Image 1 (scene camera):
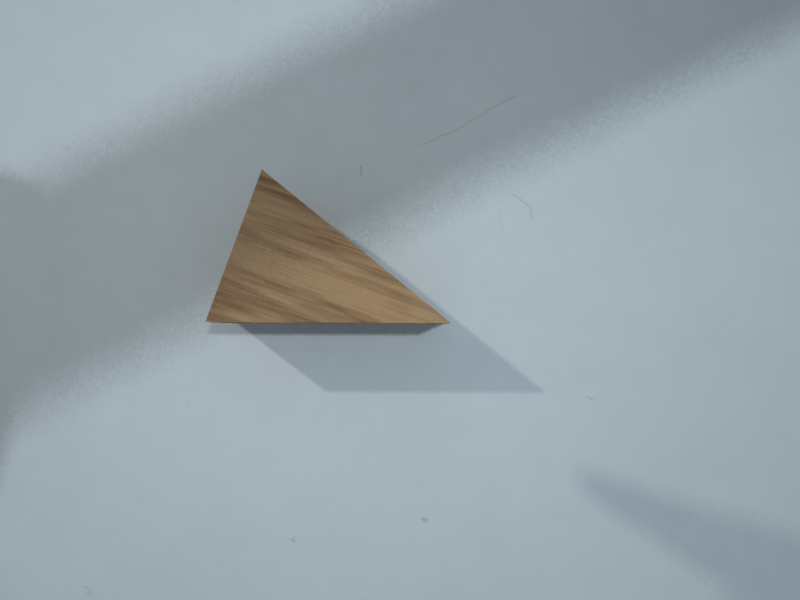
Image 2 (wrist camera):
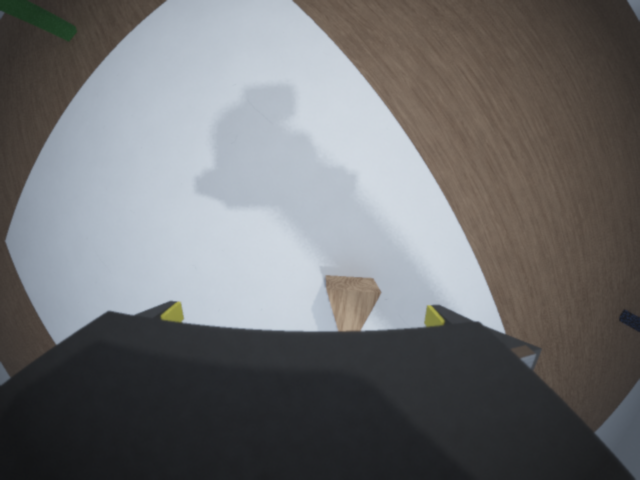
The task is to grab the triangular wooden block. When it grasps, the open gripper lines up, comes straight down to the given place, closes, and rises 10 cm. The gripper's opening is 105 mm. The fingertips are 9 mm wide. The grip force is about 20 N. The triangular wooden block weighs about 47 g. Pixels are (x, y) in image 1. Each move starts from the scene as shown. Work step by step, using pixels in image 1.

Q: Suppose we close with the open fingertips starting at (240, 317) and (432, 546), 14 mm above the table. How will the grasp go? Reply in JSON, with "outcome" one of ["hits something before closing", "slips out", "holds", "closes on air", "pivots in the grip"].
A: Way in: a finger hits the triangular wooden block at (226, 303).
Answer: {"outcome": "hits something before closing"}

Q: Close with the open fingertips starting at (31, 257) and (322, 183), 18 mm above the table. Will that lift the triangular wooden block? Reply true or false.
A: Way in: clear.
The fingers overlap it by 24 mm from their tips.
They only catch its edge, so the first finger pushes it aside.
Answer: false
